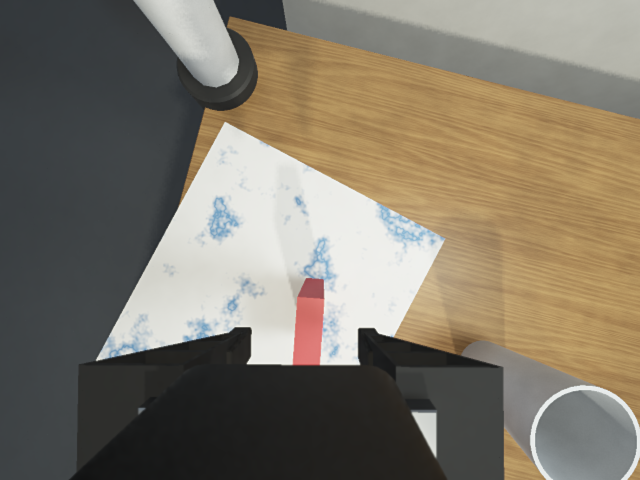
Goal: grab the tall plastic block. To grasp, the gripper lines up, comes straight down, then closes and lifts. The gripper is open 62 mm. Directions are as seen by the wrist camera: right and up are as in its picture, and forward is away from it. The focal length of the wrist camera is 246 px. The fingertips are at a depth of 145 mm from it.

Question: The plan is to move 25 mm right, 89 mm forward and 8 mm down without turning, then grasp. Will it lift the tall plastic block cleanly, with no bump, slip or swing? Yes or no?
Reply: No

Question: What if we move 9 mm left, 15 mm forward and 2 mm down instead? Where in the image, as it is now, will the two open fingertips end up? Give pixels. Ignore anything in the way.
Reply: [244, 335] and [339, 336]

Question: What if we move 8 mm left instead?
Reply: [237, 342] and [342, 342]

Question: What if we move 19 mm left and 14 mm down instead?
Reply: [219, 365] and [324, 366]

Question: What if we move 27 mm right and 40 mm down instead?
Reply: [297, 410] and [403, 411]
